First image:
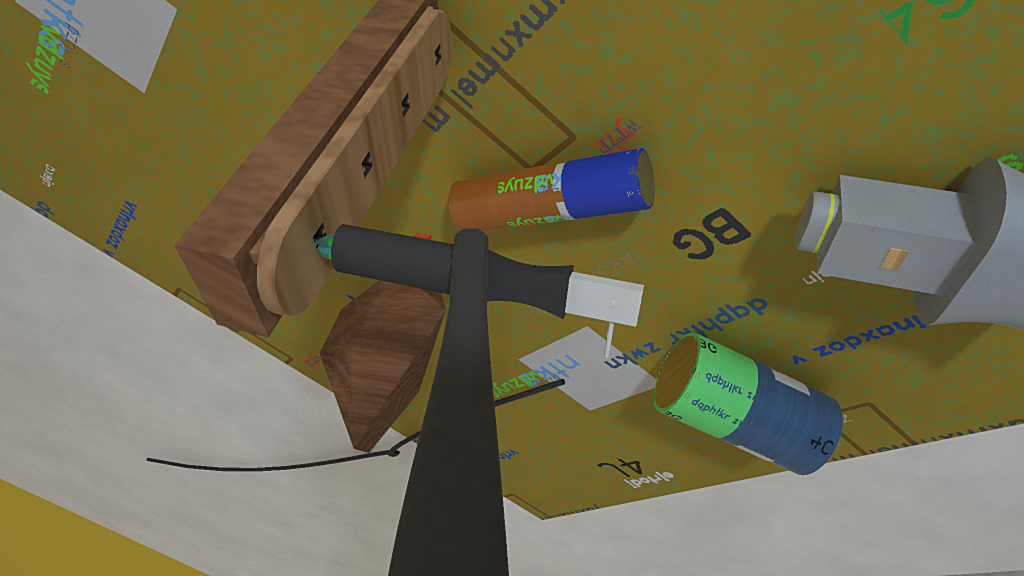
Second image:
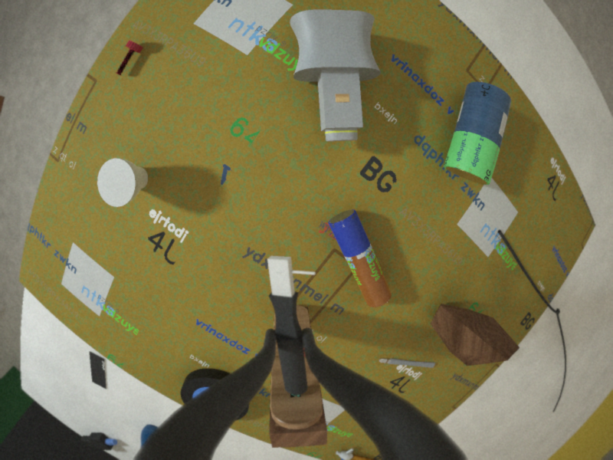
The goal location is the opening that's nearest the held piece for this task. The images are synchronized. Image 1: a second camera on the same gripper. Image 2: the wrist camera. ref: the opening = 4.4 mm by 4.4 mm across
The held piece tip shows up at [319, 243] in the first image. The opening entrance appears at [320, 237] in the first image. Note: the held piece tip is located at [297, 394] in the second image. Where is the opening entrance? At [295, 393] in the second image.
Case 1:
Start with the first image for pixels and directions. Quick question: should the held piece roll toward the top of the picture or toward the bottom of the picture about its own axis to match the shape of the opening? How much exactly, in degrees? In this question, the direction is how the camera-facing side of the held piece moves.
Down, 24°

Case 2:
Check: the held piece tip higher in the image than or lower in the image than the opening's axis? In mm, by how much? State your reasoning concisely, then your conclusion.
Leading end at [319, 243], opening at [320, 237]
Gap along the axis ≈ 0.2 mm
Pushed straight in, it lands at [318, 243]
Its miss has a component of 6.5 px toward the bottom of the picture
Scale that way ≈ 4.92 px/mm
Offset = 6.5 / 4.92 = 1.3 mm
Answer: Lower, 1.3 mm

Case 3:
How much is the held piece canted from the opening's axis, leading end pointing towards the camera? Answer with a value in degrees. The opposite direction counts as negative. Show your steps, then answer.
If it were straight, the held piece would be seen about 64° from end-on
It's seen about 62° from end-on
Its rear end leans 64 - 62 = 2° nearer to the camera, so its leading end points further from the camera
Answer: -2

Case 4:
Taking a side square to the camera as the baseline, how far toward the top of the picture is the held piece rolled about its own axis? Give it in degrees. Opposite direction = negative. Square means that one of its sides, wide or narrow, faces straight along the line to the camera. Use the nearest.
-26

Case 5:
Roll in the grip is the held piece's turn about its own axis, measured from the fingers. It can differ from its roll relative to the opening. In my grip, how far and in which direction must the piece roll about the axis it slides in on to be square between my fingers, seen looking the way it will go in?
24° counterclockwise

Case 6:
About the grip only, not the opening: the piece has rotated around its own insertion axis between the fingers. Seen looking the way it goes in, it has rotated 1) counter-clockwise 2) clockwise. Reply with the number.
2

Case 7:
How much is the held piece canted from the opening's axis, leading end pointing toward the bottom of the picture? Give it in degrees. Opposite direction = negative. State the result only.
+1

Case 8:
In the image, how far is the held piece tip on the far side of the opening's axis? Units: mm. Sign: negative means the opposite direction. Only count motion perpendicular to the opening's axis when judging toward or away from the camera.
-0.1
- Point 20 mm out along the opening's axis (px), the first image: [412, 257]
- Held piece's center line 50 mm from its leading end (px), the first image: [559, 290]
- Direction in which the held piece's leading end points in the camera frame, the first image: [-0.96, -0.19, 0.21]
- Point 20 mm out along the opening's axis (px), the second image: [293, 360]
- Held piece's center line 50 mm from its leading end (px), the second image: [284, 298]
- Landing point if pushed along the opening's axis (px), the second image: [297, 395]
